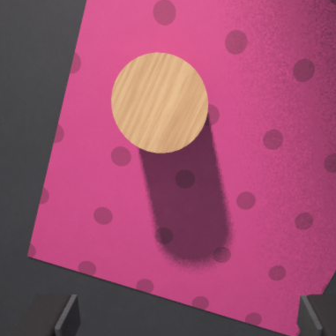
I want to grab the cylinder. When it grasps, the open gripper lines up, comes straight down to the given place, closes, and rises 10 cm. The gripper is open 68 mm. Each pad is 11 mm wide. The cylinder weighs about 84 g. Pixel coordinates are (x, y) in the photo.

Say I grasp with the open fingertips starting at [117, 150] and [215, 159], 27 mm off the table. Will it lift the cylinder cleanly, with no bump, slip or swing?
No
